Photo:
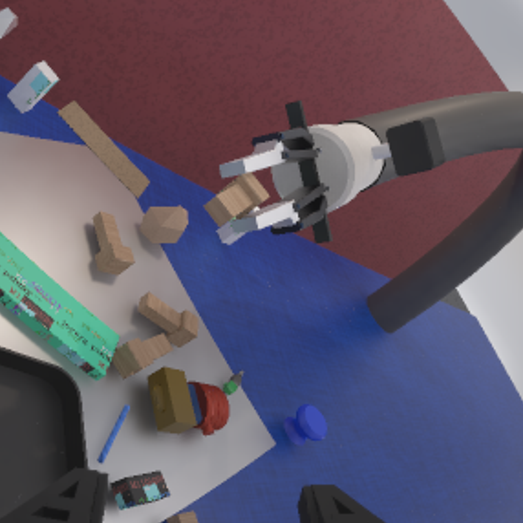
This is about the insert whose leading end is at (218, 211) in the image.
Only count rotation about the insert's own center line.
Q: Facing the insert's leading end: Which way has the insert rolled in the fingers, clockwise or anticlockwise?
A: Anticlockwise
